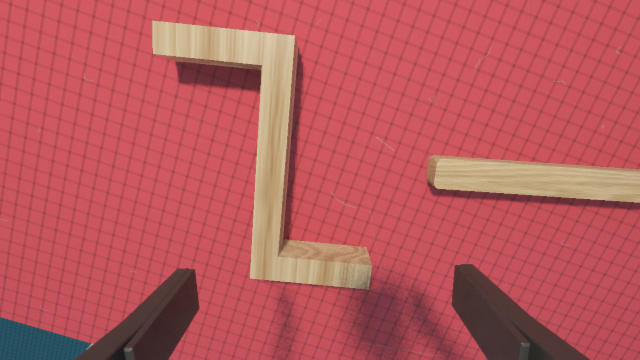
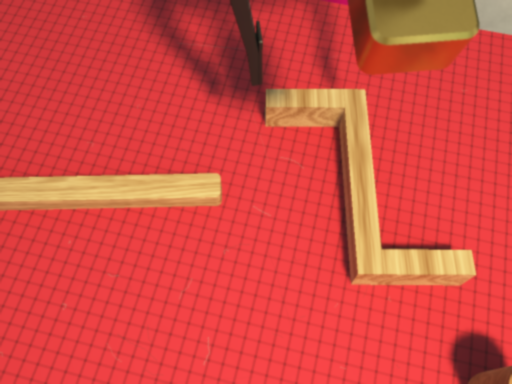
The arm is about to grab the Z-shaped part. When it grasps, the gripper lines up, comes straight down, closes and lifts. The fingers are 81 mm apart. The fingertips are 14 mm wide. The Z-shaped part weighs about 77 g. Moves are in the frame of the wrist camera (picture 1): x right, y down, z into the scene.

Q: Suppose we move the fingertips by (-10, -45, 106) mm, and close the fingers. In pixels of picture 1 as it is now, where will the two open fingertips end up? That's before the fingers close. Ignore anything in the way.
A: (244, 164) and (368, 161)

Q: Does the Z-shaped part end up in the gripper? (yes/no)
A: yes
